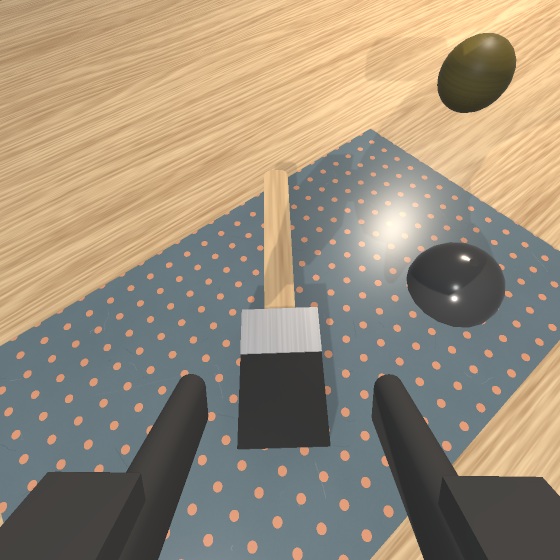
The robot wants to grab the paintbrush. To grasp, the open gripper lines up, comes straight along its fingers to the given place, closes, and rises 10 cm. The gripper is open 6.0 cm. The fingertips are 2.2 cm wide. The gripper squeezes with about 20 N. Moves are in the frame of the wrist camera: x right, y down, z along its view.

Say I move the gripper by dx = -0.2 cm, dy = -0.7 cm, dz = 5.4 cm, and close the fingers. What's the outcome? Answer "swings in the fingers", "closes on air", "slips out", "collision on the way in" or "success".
success
